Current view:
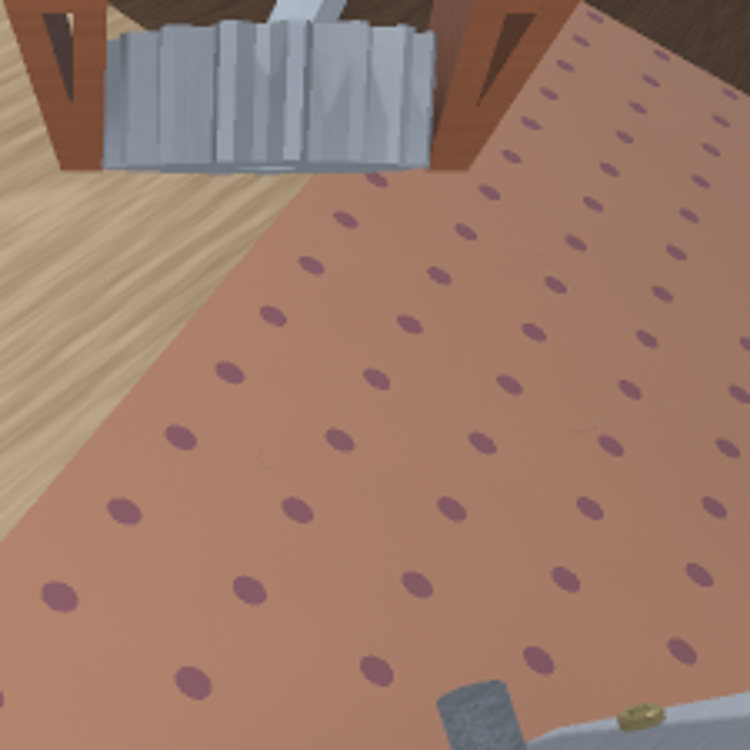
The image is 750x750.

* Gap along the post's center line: 49 mm

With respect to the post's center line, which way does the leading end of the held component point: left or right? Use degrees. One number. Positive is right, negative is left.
-21
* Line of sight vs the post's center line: 75°
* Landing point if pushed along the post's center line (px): [437, 688]

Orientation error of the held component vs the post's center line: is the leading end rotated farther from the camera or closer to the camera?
Farther

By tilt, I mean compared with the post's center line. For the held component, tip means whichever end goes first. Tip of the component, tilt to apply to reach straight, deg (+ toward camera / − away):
4°
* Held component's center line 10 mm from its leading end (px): [267, 48]
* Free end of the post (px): [470, 693]
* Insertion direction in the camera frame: [0.34, 0.94, 0.09]

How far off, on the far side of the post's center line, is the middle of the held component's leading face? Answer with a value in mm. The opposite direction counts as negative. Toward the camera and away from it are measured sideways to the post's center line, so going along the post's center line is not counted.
5

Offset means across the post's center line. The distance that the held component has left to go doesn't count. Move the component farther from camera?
No
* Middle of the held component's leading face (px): [263, 168]

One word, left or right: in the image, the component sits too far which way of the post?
left

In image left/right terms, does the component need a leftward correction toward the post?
No
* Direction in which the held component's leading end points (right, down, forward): [0.00, 0.97, 0.23]
